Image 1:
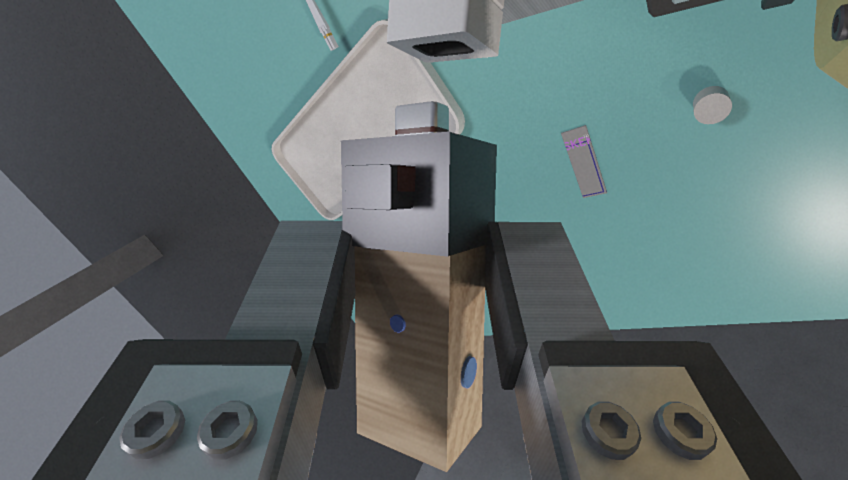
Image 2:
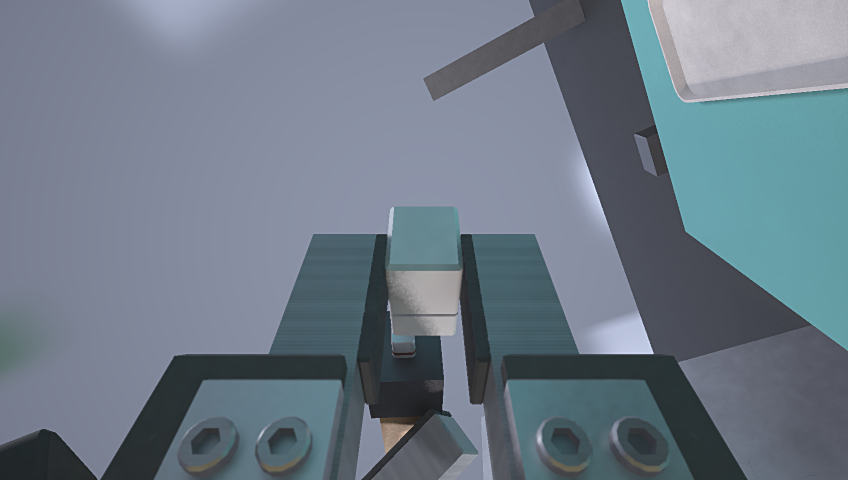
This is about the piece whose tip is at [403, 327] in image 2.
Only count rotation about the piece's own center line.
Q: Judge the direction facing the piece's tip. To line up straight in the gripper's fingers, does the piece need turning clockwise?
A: No
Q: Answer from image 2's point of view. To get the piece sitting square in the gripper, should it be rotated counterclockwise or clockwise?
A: Counterclockwise
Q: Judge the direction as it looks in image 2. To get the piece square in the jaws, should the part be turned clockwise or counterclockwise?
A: Counterclockwise
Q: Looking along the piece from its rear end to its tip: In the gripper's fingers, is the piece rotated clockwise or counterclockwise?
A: Counterclockwise
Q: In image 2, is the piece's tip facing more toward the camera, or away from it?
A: Toward
